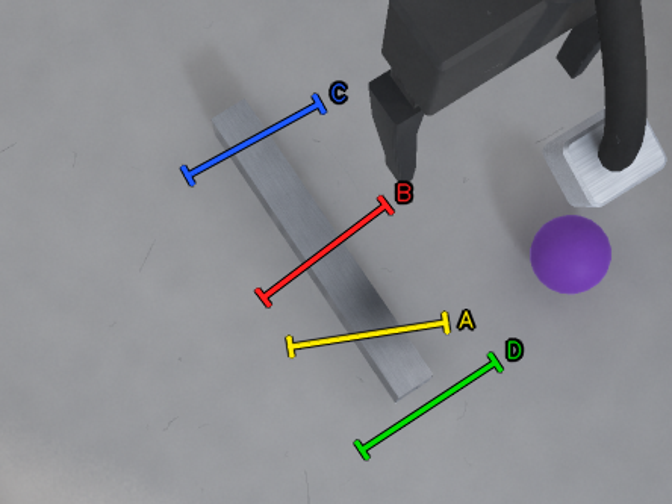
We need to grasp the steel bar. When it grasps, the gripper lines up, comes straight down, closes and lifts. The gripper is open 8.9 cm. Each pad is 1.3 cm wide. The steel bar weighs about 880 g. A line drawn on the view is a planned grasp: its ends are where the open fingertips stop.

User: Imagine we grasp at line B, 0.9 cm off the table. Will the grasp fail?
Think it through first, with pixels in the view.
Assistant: Open fingertips: (263, 297) and (385, 205)
Way in: clear.
The fingers overlap it by 1.7 cm from their tips.
Width at the pads: 2.3 cm
Once gripped, the pads press on it head-on.
Weight: about 880 g
Center of mass: (319, 249), 0.2 cm horizontally from the middle of where it's gripped
The pads can hold that.
Answer: No
